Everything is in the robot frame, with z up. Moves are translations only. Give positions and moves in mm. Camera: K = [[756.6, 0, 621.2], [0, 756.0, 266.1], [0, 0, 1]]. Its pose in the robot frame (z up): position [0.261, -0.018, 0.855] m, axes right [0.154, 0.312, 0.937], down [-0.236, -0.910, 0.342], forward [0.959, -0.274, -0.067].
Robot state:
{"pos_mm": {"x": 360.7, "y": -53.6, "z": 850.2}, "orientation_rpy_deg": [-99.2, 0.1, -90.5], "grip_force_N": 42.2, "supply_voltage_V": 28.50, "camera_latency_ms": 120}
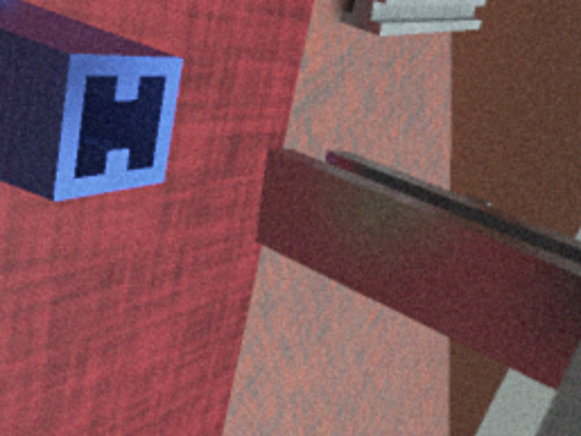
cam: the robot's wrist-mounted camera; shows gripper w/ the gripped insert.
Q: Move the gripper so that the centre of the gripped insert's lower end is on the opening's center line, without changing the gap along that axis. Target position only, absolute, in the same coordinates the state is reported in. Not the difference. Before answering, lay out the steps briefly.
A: Now at {"x": 360.7, "y": -53.6, "z": 850.2}
Move by {"x": 3.2, "y": -0.6, "z": 0.0}
x: 360.7 + 3.2 = 363.9
y: -53.6 - 0.6 = -54.2
z: 850.2 + 0.0 = 850.2
Final answer: {"x": 363.9, "y": -54.2, "z": 850.2}
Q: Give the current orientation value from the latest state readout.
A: [-99.2, 0.1, -90.5]
